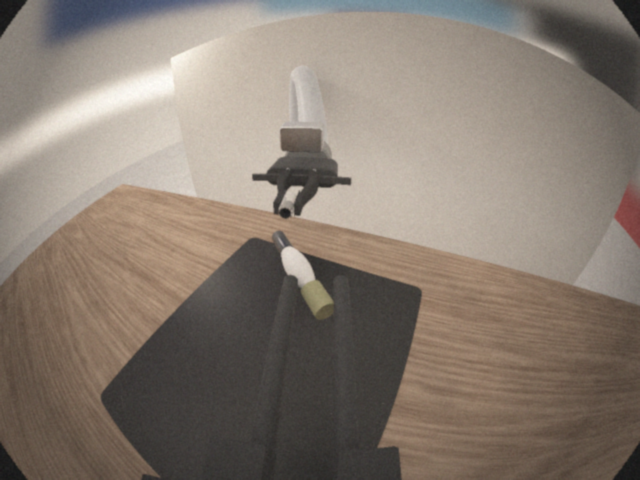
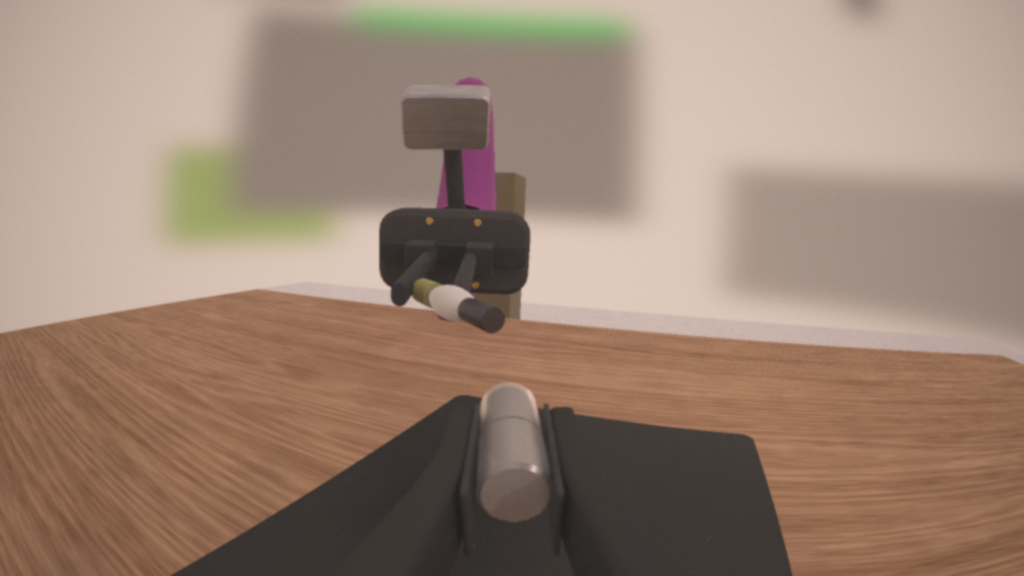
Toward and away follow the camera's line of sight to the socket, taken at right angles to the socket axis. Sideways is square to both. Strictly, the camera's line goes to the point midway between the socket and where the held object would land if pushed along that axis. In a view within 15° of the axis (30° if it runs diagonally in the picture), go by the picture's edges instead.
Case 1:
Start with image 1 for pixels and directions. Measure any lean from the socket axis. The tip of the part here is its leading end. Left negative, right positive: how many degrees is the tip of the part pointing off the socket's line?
-28°
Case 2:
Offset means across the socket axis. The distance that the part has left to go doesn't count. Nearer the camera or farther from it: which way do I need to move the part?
Farther from it.
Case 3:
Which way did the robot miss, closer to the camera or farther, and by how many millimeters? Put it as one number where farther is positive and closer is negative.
-9 mm
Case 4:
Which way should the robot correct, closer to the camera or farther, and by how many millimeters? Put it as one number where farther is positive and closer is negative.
+9 mm
